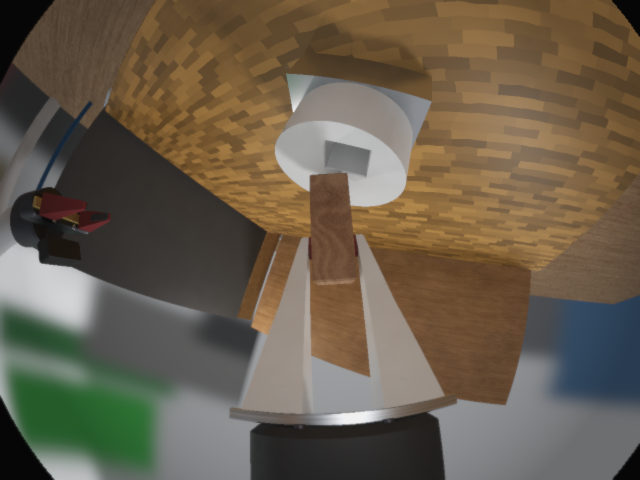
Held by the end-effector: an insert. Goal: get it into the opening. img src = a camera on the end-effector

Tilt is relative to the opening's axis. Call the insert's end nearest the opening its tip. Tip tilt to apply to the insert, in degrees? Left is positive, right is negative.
-20.1°
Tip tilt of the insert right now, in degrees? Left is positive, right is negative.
+20.1°
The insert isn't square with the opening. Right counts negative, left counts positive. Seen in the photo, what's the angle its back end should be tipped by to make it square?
20.1°
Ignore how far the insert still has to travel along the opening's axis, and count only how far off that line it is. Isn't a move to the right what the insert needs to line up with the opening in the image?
Yes
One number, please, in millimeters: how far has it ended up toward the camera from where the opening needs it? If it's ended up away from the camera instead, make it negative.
-20.8 mm
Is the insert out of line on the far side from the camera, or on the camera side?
On the far side from the camera, 20.8 mm.
